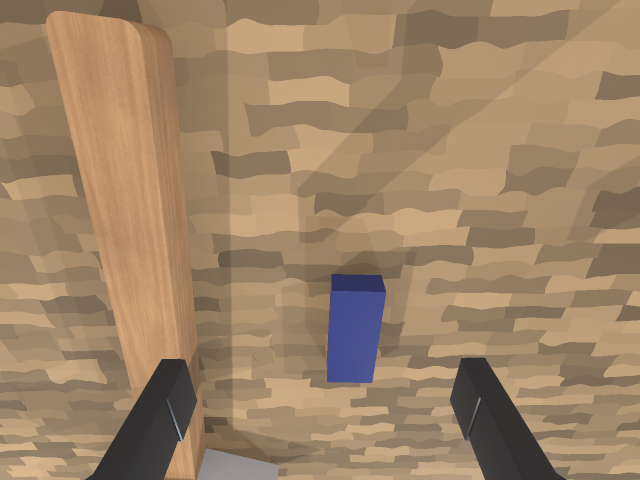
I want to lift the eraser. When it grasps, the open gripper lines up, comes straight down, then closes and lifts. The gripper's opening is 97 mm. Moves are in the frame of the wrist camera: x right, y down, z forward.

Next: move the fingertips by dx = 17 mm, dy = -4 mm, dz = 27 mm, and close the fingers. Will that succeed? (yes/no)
no

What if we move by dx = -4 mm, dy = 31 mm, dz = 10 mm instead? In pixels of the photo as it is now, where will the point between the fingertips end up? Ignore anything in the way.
(311, 446)

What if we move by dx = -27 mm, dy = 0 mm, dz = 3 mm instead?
(250, 377)
